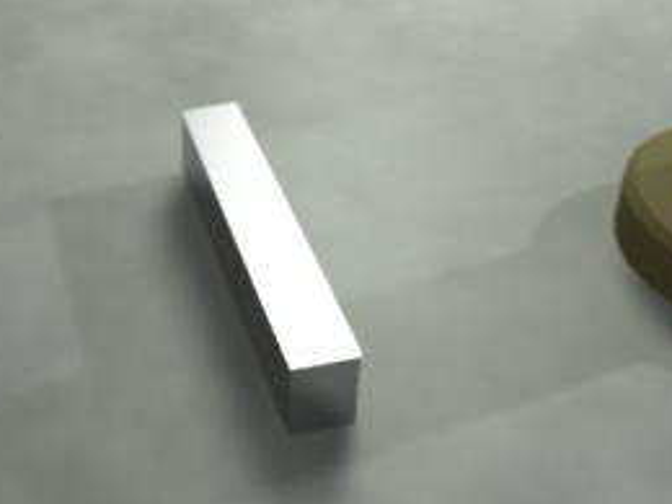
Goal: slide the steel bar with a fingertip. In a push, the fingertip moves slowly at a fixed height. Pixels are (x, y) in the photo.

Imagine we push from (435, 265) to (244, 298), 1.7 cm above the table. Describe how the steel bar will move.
It slides, and turns clockwise by about 25° (seen from above).
